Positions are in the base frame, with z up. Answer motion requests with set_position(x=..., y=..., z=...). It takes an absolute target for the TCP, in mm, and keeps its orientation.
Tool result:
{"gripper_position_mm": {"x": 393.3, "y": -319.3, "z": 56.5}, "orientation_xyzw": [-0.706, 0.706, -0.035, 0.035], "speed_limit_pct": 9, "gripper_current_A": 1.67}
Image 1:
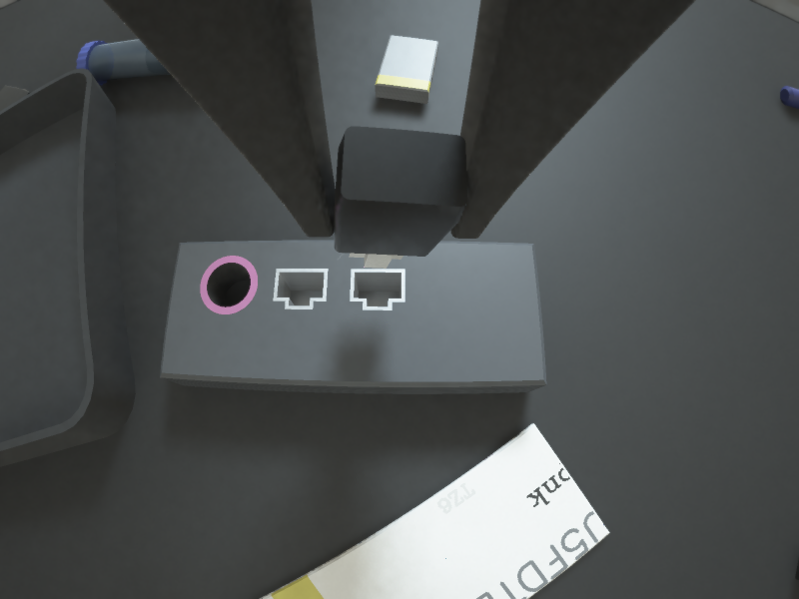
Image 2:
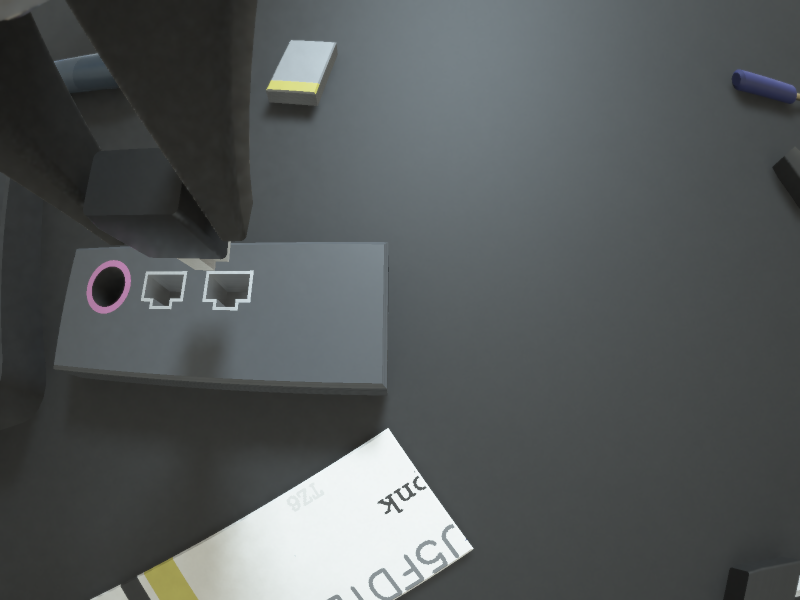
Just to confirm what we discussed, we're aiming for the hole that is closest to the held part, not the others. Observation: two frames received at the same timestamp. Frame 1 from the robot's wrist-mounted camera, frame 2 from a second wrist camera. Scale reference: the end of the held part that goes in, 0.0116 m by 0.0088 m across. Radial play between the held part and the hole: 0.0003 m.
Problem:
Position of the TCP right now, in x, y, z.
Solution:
{"x": 393.3, "y": -319.3, "z": 56.5}
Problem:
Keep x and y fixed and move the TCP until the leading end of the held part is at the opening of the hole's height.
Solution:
set_position(x=393.3, y=-319.3, z=40.0)
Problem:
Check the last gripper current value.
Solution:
1.67 A
